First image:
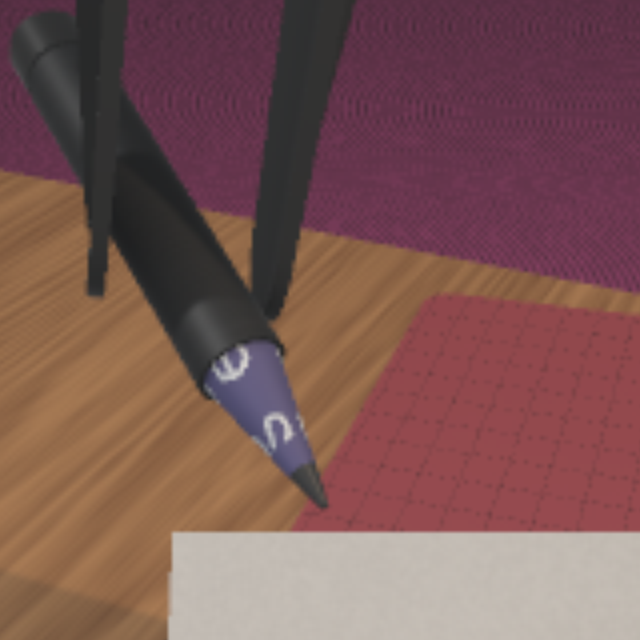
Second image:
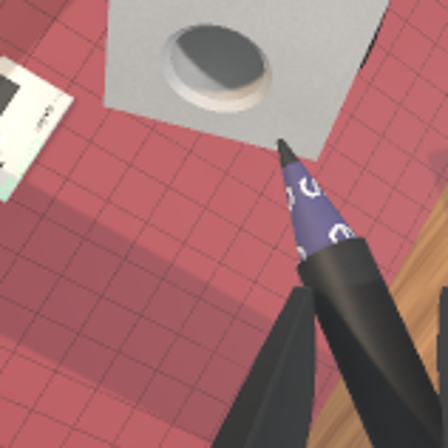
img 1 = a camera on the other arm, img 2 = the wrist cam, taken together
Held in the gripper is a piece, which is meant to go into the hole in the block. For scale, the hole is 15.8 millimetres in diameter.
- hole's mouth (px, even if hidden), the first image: (429, 568)
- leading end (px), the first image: (324, 507)
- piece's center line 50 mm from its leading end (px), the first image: (152, 218)
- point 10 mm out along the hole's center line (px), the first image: (429, 484)
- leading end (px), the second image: (279, 140)
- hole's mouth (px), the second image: (216, 71)
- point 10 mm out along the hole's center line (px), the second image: (207, 112)
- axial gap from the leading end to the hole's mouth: 8 mm
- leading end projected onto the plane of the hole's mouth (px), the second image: (284, 108)
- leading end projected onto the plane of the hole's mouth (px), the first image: (323, 572)

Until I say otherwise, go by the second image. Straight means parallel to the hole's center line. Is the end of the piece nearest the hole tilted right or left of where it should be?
left

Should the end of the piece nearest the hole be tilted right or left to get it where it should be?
right

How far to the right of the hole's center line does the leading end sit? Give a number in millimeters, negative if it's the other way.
12

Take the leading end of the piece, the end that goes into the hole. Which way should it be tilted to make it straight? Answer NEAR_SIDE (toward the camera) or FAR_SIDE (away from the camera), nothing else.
FAR_SIDE

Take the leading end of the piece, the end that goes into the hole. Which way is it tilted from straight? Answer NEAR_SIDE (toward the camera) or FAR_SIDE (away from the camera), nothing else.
NEAR_SIDE

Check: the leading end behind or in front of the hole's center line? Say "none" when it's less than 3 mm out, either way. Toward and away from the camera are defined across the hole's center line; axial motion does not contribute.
behind

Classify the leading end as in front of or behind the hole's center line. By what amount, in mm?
behind, 5 mm
